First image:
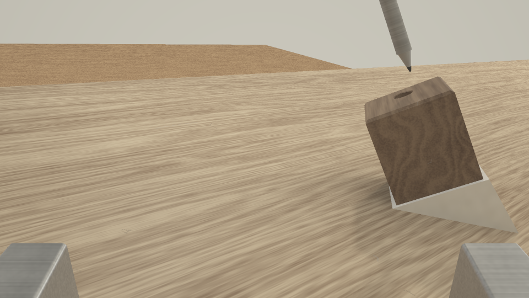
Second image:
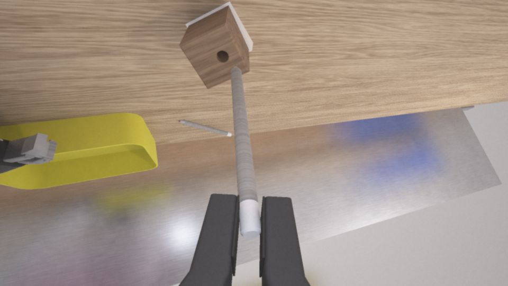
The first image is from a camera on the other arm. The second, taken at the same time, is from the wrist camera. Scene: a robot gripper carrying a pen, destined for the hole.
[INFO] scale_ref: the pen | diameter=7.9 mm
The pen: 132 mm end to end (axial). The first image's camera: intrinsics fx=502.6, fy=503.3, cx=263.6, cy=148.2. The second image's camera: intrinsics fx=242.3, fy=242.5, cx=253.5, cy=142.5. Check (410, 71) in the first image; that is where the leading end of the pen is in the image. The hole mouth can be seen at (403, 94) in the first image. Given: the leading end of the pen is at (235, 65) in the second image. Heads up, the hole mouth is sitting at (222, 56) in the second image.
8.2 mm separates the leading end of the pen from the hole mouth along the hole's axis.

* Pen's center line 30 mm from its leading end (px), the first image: (392, 14)
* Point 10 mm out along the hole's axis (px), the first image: (396, 75)
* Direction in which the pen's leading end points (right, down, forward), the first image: [0.35, 0.92, 0.16]
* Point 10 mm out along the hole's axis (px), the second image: (221, 62)
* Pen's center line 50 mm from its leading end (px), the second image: (238, 104)
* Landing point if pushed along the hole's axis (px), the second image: (235, 61)
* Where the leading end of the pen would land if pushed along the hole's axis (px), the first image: (415, 86)

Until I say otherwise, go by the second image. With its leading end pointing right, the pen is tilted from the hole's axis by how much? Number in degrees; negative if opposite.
-4

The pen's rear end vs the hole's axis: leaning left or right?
Right

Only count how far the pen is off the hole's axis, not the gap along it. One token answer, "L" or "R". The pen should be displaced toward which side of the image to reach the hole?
L

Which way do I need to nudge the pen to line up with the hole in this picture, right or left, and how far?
Left, 10.4 mm

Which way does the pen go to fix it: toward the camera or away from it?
Toward the camera, 1.7 mm.

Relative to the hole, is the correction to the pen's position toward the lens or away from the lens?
Toward the lens

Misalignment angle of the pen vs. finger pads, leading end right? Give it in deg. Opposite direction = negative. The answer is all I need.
-8
